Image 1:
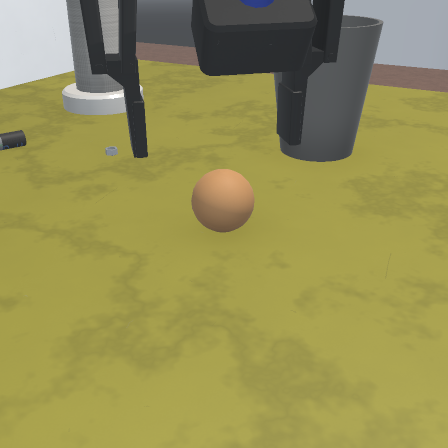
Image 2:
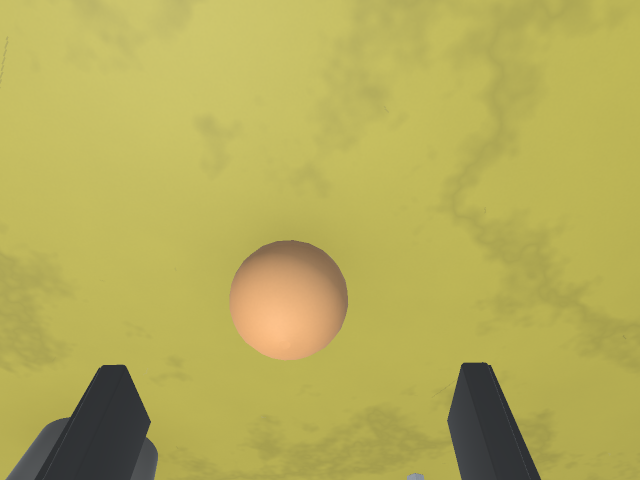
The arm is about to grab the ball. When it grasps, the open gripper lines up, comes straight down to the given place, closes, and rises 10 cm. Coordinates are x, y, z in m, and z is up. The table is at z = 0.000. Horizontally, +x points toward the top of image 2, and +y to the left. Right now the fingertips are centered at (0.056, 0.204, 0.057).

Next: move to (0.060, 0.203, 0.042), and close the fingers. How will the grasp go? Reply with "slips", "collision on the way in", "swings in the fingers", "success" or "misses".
misses

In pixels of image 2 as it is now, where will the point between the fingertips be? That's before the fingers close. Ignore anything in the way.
(301, 337)

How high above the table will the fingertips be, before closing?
0.042 m

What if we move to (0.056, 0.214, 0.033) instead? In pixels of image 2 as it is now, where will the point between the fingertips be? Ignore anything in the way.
(264, 326)

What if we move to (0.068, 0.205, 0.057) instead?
(288, 365)

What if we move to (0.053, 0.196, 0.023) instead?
(324, 310)

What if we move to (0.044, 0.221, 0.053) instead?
(237, 405)

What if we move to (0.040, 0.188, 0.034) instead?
(348, 361)

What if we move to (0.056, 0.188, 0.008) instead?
(348, 274)

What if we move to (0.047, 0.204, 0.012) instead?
(303, 301)

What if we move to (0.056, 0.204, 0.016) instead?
(302, 290)
